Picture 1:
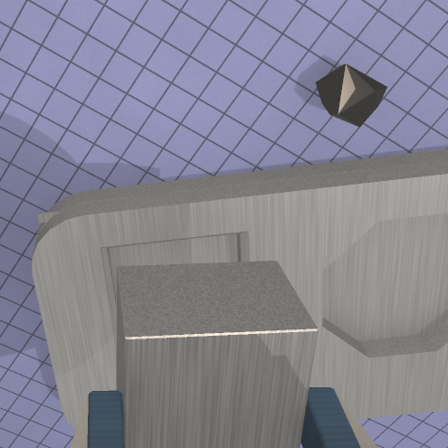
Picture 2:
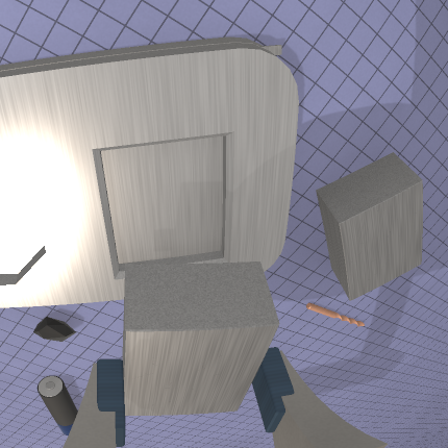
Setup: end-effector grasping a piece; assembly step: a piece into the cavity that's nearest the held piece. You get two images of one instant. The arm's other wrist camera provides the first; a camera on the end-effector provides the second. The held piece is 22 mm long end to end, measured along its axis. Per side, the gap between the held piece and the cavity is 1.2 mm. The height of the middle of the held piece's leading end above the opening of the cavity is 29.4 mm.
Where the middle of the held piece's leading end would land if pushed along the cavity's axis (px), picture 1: [176, 267]
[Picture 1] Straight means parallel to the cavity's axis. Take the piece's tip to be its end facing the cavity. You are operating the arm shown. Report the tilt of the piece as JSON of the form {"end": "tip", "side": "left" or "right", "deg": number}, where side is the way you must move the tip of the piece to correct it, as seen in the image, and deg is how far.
{"end": "tip", "side": "right", "deg": 3}
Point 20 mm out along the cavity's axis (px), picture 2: [178, 255]
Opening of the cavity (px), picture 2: [169, 214]
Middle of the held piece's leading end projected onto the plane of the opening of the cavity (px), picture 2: [172, 253]
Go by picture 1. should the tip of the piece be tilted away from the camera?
no
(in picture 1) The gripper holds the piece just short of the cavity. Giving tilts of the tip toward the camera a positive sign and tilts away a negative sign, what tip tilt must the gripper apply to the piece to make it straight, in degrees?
+2°
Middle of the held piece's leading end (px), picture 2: [184, 317]
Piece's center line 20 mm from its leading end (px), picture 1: [212, 424]
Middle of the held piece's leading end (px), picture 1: [192, 348]
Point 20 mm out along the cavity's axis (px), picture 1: [191, 369]
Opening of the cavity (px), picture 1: [180, 314]
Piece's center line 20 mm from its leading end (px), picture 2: [190, 374]
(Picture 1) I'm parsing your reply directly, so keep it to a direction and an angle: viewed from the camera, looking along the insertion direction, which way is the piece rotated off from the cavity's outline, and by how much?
clockwise 7°
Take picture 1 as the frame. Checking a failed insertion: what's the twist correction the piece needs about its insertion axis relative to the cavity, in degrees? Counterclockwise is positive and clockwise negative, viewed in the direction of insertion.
7°
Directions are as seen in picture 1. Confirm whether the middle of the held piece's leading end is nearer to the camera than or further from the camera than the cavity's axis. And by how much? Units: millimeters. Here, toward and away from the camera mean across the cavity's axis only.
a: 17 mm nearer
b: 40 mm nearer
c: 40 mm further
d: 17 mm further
a
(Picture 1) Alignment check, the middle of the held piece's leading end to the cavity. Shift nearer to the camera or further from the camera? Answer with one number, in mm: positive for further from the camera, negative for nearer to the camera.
17
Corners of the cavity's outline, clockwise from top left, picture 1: [107, 252], [241, 237], [246, 369], [126, 381]
